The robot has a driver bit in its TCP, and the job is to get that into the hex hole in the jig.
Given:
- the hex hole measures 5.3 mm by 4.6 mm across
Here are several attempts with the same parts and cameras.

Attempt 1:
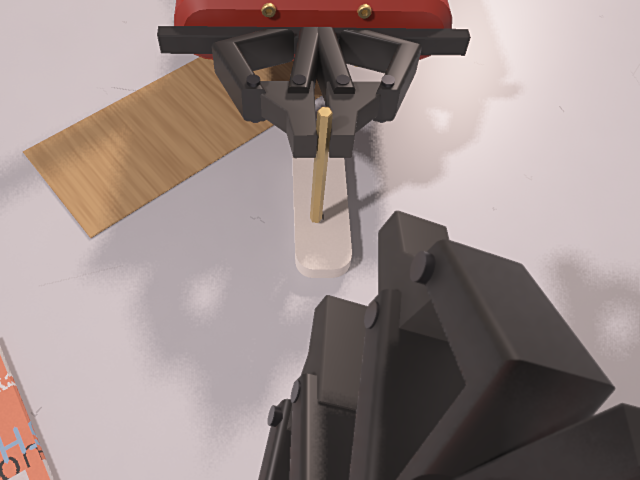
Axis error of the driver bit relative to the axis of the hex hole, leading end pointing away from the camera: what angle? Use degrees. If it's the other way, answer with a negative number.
0
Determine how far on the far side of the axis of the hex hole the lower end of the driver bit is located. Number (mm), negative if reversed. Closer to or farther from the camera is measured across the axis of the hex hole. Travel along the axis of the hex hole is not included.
-2.1
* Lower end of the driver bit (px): (315,218)
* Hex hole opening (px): (318,216)
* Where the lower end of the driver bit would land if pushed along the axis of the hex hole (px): (315,221)

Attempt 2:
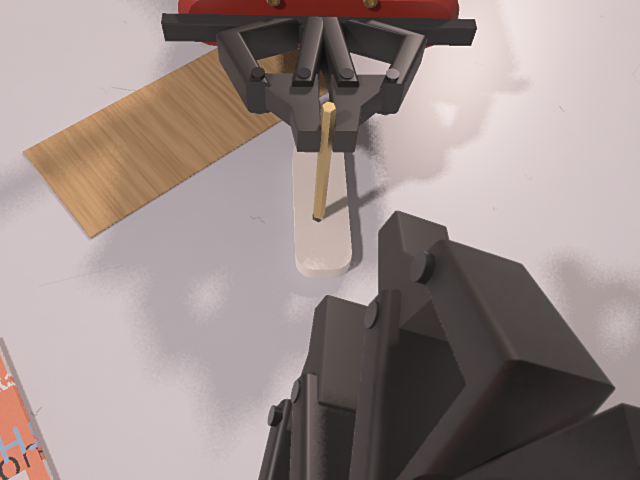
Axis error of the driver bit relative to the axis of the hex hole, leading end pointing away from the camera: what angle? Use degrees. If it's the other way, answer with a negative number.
0
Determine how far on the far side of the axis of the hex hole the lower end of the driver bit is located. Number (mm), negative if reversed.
0.0
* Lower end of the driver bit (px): (318,214)
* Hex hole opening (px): (318,216)
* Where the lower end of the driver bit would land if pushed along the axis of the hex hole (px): (318,216)

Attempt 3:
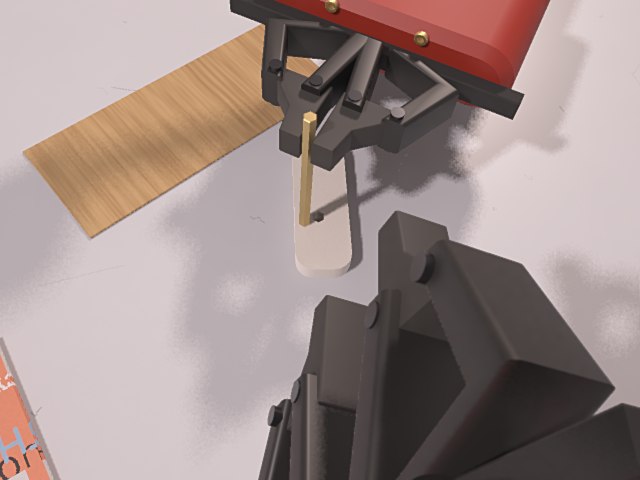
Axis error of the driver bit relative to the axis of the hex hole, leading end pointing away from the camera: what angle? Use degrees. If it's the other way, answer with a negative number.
0
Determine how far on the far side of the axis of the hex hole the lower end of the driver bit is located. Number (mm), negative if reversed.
-3.1
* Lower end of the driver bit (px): (304,222)
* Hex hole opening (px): (318,216)
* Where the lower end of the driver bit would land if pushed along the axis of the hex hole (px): (304,222)

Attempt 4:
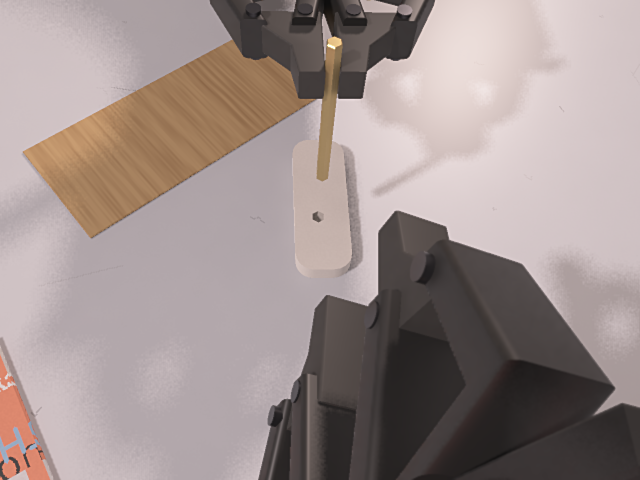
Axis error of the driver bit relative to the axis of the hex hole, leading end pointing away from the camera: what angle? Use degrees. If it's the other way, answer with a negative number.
0
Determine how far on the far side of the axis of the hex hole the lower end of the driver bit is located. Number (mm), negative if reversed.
0.0
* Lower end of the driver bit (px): (322,176)
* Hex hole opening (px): (318,216)
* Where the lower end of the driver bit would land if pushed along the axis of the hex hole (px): (318,216)

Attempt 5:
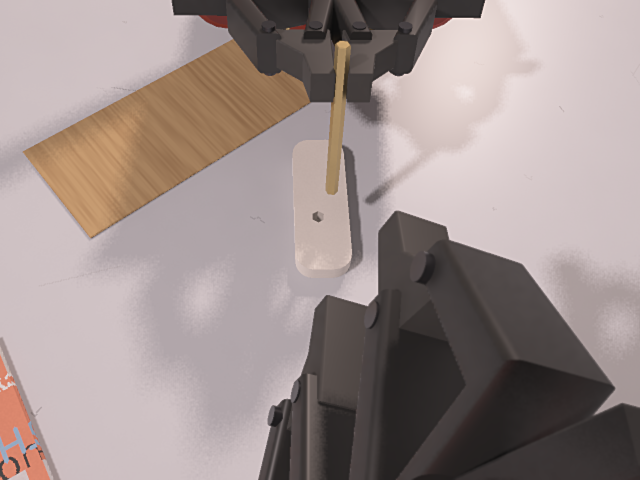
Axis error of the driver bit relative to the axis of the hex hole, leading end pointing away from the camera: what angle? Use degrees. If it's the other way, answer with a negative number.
-10
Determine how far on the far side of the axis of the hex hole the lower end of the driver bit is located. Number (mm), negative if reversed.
1.3
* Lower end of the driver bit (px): (331,191)
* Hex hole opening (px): (318,216)
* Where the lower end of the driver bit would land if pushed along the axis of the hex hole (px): (328,215)

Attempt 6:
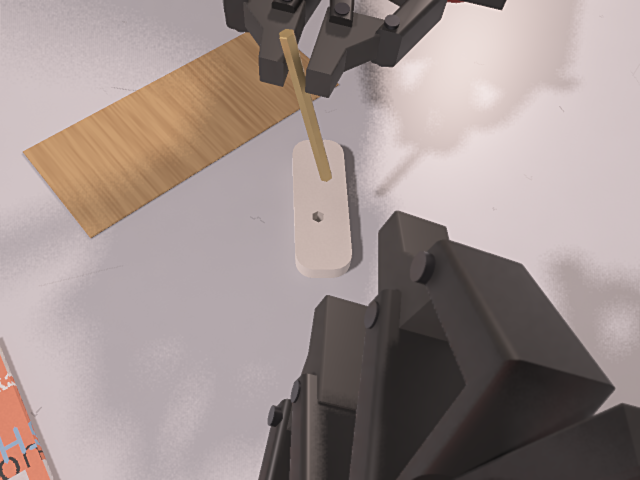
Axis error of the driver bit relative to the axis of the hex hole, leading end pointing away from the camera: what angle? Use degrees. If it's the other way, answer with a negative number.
-4
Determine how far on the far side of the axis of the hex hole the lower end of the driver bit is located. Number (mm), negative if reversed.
0.2
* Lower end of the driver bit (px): (326,177)
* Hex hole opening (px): (318,216)
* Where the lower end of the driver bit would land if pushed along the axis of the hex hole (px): (322,216)

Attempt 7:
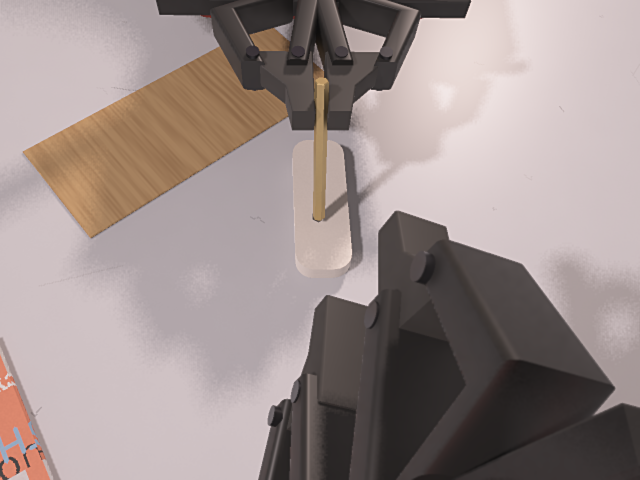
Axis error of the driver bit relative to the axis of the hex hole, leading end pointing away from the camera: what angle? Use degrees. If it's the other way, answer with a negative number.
-12
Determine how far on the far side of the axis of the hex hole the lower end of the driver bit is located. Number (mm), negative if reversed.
-1.5
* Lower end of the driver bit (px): (318,217)
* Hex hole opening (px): (318,216)
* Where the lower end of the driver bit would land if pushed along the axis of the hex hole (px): (318,220)
